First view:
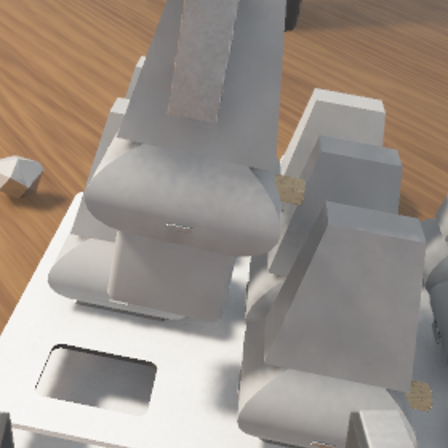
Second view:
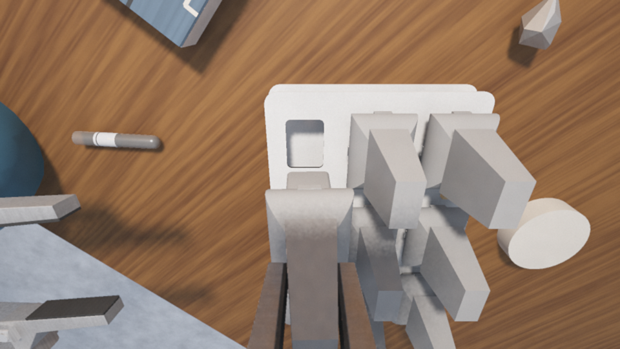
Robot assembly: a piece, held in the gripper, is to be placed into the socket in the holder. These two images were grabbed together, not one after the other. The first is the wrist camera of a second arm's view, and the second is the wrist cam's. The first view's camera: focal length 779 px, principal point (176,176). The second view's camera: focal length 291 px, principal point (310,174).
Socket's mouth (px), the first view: (98,378)
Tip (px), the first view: (167,290)
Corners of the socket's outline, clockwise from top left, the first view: (54,341), (158,363), (146,417), (31,394)
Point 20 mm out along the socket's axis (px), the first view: (106,317)
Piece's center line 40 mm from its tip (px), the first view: (198,143)
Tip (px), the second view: (308,194)
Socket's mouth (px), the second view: (304,144)
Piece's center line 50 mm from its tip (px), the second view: (311,275)
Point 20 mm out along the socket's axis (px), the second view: (304,160)
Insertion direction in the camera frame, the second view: [0.00, -0.47, 0.88]
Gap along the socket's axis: 30.4 mm
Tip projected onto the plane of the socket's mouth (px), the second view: (308,167)
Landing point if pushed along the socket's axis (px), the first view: (151,383)
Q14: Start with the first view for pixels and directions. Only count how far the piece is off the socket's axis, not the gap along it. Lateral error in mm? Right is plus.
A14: 14.2 mm
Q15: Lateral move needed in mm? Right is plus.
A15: -14.2 mm
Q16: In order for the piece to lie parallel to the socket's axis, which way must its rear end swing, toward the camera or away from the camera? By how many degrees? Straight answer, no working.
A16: Toward, 1 degree
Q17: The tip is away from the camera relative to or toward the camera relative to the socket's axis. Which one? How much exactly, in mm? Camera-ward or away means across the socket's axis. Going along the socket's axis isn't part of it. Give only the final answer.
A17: Away, 0.7 mm
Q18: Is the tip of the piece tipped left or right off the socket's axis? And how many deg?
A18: Left, 2 degrees
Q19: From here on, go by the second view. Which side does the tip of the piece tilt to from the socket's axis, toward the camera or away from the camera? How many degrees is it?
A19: Toward, 2 degrees
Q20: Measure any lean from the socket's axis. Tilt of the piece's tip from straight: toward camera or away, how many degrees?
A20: Toward, 2°
